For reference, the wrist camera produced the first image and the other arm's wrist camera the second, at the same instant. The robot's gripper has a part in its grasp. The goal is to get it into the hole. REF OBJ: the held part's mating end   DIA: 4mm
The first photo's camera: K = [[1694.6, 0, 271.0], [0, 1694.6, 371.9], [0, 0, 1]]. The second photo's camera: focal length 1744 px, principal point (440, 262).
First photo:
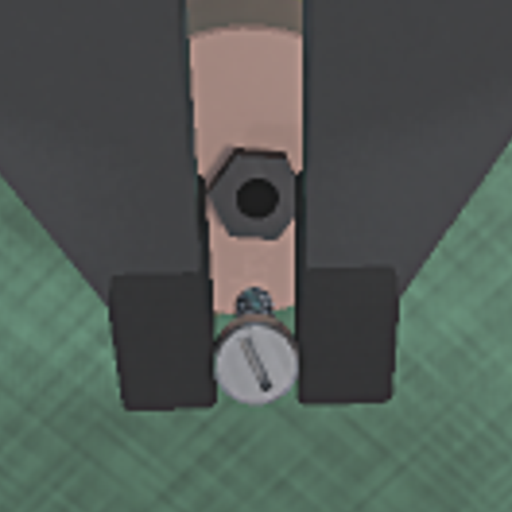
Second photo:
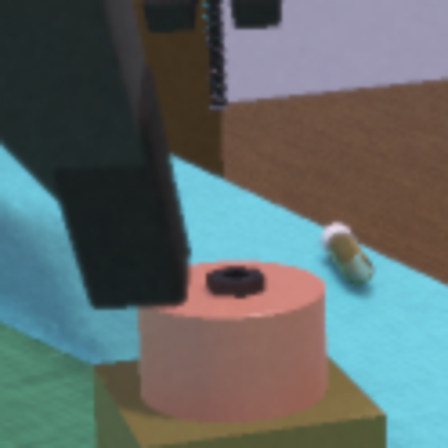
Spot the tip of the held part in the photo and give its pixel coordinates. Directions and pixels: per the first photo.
(254, 305)

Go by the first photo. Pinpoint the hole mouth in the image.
(257, 198)

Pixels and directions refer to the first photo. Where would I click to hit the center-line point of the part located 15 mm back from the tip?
(255, 338)

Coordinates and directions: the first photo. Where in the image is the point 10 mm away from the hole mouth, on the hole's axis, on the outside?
(263, 227)

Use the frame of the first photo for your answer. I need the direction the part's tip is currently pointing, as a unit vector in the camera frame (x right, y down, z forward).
[-0.02, -0.24, 0.97]

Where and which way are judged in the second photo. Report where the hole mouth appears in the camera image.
(236, 274)

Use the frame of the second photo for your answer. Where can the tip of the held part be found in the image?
(219, 109)

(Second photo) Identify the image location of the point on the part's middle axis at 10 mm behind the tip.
(216, 55)

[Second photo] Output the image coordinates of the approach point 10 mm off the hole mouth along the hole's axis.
(234, 223)

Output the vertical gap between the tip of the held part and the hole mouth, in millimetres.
32

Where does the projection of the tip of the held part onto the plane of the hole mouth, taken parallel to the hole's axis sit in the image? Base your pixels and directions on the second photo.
(223, 274)

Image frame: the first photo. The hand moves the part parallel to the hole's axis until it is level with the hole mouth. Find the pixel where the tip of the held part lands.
(237, 202)

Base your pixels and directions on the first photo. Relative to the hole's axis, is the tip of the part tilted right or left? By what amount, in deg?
1 degree right

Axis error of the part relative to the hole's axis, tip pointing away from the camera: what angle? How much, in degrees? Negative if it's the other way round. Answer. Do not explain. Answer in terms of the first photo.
11

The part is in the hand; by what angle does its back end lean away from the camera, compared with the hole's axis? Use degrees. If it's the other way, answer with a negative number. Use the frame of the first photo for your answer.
-11

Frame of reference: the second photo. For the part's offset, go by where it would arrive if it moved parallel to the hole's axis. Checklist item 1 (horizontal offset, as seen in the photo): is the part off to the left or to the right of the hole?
Left
